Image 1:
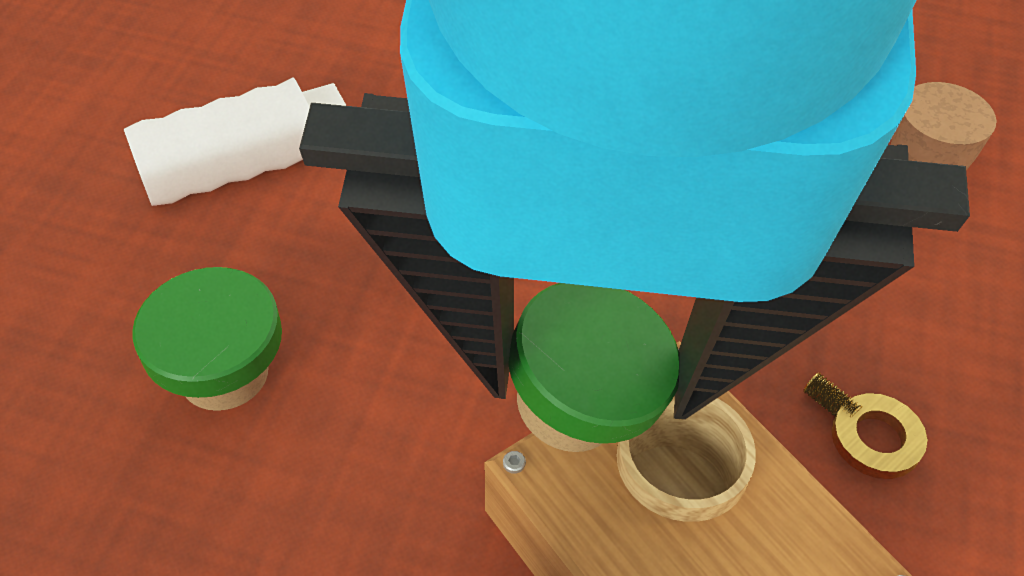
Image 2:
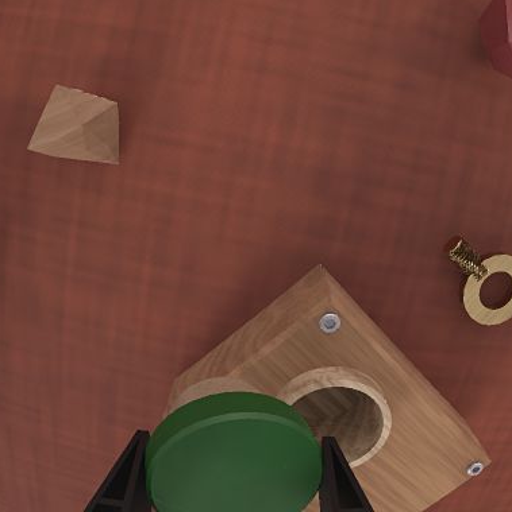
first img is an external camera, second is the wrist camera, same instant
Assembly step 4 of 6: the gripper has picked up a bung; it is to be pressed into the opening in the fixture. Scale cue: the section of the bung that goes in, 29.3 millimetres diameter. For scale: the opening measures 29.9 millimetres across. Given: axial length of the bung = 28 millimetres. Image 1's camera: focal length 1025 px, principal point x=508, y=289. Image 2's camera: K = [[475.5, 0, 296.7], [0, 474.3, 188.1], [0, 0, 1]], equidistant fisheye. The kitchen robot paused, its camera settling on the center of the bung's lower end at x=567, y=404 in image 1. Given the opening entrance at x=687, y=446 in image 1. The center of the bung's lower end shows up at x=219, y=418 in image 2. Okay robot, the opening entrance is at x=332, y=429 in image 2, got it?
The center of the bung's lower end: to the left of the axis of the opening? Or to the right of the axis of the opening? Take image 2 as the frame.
left

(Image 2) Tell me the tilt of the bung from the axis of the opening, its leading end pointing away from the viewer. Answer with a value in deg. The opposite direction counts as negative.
-1

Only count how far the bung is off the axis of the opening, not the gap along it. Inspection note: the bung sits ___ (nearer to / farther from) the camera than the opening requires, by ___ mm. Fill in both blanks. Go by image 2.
Nearer to, 7.7 mm

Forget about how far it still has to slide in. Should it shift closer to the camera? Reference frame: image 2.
No
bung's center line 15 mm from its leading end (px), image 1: x=585, y=374
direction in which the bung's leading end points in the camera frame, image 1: [-0.24, 0.58, 0.78]
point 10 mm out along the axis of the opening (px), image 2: x=337, y=450
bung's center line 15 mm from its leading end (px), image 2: x=228, y=452
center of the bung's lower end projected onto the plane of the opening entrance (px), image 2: x=220, y=411
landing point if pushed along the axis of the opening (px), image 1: x=566, y=411
